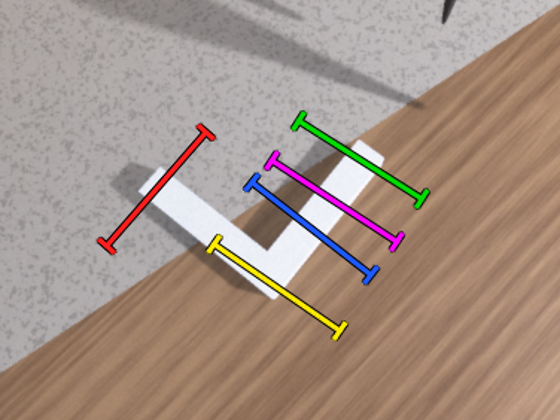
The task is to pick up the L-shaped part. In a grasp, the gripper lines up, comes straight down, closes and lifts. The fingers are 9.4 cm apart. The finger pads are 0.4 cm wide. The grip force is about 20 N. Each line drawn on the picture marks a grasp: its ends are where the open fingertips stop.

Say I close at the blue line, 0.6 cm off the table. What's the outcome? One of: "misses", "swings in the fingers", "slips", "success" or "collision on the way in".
success
